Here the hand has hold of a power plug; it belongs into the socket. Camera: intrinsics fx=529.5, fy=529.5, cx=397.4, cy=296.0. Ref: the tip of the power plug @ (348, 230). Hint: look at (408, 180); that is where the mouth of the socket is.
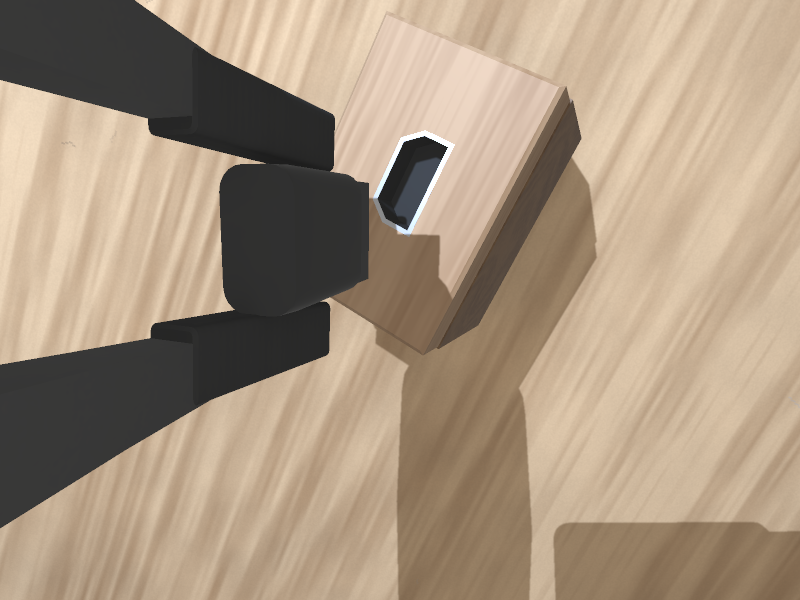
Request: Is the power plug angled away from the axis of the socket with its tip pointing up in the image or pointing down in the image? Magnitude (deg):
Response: Up, 3°
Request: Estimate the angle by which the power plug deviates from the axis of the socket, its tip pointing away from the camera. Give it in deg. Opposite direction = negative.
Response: +6
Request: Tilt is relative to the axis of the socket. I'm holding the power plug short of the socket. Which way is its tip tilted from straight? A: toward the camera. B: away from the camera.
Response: B
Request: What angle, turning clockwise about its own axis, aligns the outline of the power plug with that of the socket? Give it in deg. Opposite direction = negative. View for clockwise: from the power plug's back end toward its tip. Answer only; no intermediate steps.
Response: +25
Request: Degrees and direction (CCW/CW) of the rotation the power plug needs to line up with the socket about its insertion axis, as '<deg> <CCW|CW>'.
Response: 25 CW
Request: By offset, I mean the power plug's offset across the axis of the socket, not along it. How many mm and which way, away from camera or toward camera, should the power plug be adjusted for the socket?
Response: 6 mm toward the camera.
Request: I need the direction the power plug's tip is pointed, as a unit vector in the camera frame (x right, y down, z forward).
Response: [0.27, -0.16, 0.95]
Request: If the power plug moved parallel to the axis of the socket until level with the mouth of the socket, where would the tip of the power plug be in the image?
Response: (374, 232)
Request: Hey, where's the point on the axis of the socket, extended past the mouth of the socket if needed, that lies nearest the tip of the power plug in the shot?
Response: (384, 171)
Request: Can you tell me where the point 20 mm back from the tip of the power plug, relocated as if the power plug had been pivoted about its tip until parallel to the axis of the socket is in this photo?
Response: (296, 227)
